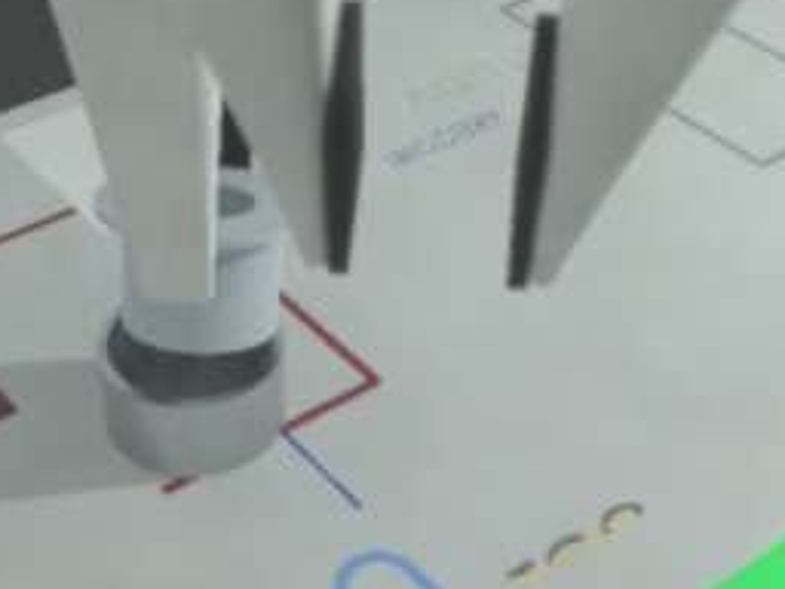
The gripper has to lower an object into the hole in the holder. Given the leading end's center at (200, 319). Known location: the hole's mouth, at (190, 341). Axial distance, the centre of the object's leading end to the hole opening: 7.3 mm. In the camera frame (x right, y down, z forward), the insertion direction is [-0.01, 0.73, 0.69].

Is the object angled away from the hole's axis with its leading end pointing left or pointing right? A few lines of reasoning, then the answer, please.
Leading end at (200, 319)
10 mm back along its center line: (201, 280)
If it were straight, that would be at (198, 286)
The difference has a component of 3.9 px right
At about 4.4 px/mm, that's 3.9 / 4.4 = 0.9 mm
Its upper end leans asin(0.9 / 10) = 5° that way, so its leading end points left
Final answer: Left

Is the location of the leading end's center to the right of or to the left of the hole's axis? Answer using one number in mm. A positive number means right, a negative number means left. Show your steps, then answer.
Leading end at (200, 319), hole at (190, 341)
Gap along the axis ≈ 7.3 mm
Pushed straight in, it lands at (202, 343)
Its miss has a component of 11.7 px right
Scale that way ≈ 4.26 px/mm
Offset = 11.7 / 4.26 = 2.7 mm
Final answer: 2.7

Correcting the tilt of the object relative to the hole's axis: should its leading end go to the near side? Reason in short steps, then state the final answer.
Leading end at (200, 319)
10 mm back along its center line: (201, 280)
If it were straight, that would be at (198, 286)
The difference has a component of 7.4 px to the far side
At about 2.76 px/mm, that's 7.4 / 2.76 = 2.7 mm
Its upper end leans asin(2.7 / 10) = 16° that way, so its leading end points to the near side
Final answer: No
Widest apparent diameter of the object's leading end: 155 px
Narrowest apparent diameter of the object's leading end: 64 px
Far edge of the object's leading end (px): (196, 288)
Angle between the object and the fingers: 16°
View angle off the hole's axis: 49°
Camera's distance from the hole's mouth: 34.6 cm
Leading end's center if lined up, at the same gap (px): (188, 318)
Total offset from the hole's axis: 2.9 mm
